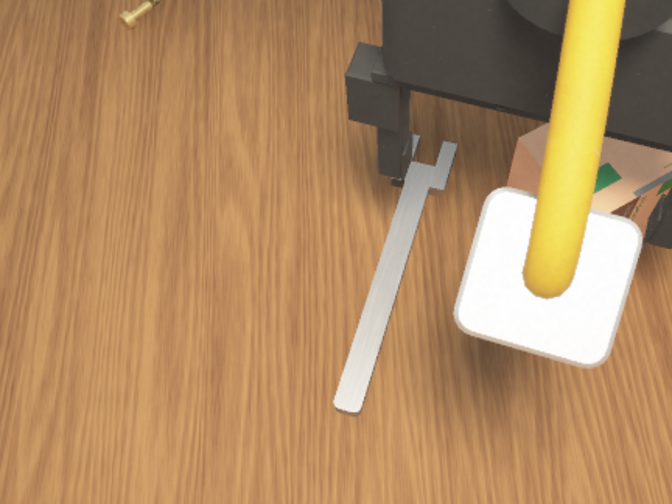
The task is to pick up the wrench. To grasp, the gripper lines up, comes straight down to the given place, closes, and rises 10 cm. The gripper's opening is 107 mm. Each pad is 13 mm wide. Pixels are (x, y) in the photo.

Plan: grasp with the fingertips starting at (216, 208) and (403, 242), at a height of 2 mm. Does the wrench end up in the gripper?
No
